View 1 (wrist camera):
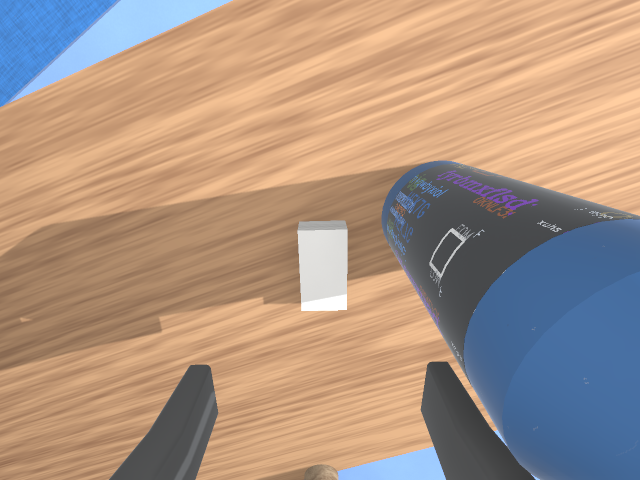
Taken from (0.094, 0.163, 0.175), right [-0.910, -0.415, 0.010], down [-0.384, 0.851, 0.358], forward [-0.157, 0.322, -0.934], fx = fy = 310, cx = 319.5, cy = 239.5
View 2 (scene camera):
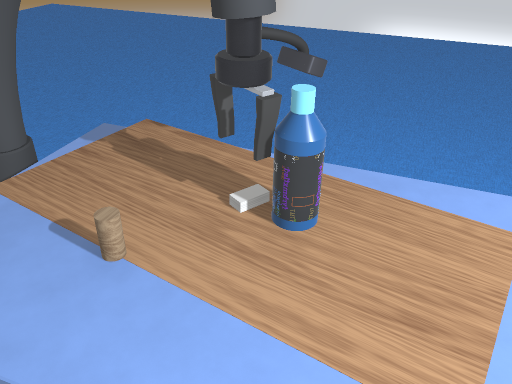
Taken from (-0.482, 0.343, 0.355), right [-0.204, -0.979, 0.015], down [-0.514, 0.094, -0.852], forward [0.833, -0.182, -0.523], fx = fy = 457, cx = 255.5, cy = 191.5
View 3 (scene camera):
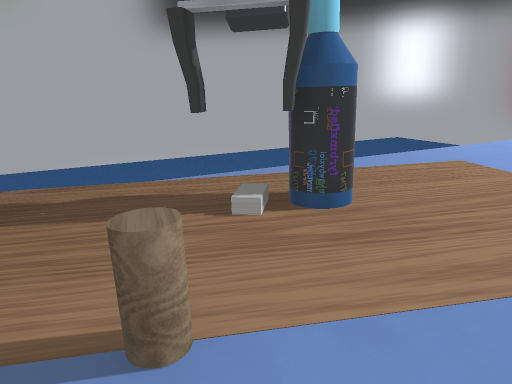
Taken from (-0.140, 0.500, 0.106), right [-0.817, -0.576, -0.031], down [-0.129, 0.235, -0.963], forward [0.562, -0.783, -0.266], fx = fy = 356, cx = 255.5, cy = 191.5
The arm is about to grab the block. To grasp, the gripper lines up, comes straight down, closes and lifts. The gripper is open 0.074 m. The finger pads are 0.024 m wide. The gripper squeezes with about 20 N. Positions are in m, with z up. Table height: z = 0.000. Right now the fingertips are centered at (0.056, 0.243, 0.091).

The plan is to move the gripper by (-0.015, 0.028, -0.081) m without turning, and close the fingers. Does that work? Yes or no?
No

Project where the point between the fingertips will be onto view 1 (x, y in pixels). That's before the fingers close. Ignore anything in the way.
(321, 324)

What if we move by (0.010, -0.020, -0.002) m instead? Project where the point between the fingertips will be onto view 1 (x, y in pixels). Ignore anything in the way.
(317, 332)

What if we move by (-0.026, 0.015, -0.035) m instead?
(355, 370)
